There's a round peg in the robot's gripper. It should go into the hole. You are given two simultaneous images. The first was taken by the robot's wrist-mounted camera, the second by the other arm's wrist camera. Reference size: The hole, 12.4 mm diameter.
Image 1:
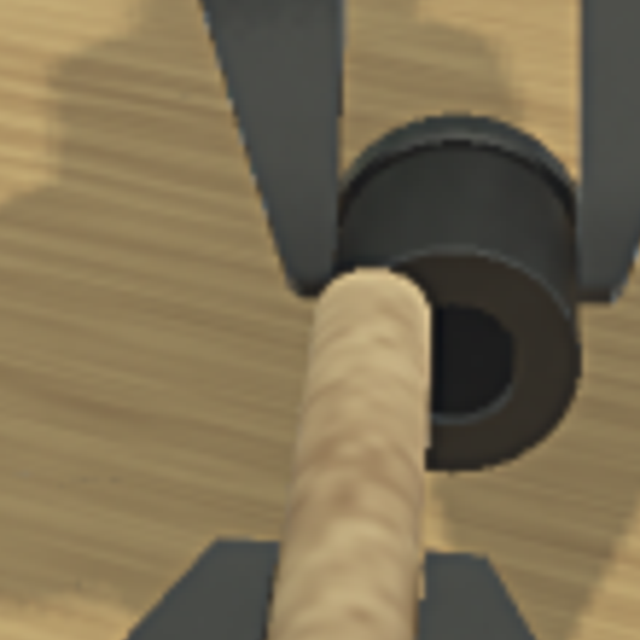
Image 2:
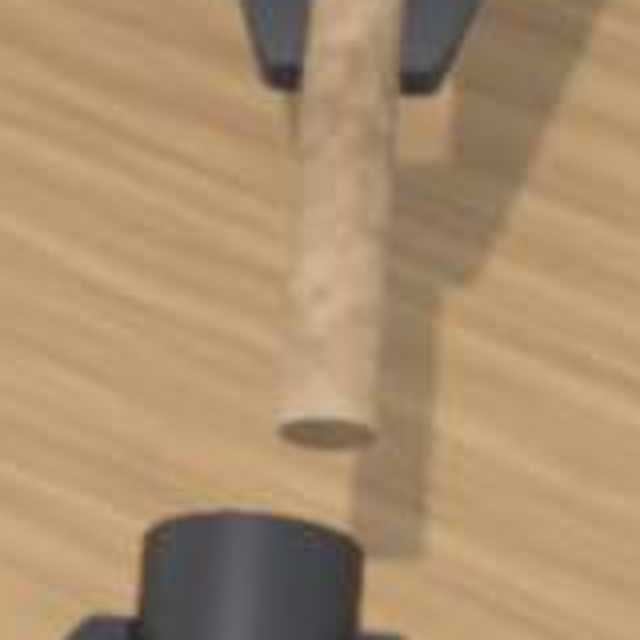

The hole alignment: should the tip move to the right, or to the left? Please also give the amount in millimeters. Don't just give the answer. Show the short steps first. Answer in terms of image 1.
Tip at (372, 323), hole at (452, 365)
Gap along the axis ≈ 10.1 mm
Pushed straight in, it lands at (377, 274)
Its miss has a component of 80.8 px to the left
Scale that way ≈ 10.23 px/mm
Offset = 80.8 / 10.23 = 7.9 mm
Answer: 7.9 mm right
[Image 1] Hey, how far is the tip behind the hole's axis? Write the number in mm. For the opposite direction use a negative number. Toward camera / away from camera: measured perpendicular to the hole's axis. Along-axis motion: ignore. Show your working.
Image 1: tip at (372, 323), hole at (452, 365)
Image 2: tip at (327, 435), hole at (253, 545)
Let g be the gap along the axis, d the offset away from image 1's camera, and s the offset to the right in image 1
s ≈ -7.9 mm
In image 1 it looks -3.6 mm out along the axis: 0.49 g + 0.87 d + 0.03 s = -3.6
In image 2 it looks 12.6 mm out along the axis: 0.96 g - 0.29 d - 0.03 s = 12.6
Solving: g = 10.0 mm, d = -9.5 mm
Answer: -9.5
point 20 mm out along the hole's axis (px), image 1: (448, 472)
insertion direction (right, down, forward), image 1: [0.06, -0.57, 0.82]
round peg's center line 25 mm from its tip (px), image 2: (341, 222)
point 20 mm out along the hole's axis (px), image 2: (266, 381)
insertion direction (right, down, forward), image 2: [-0.08, 0.98, -0.20]
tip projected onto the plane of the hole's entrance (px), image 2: (321, 523)
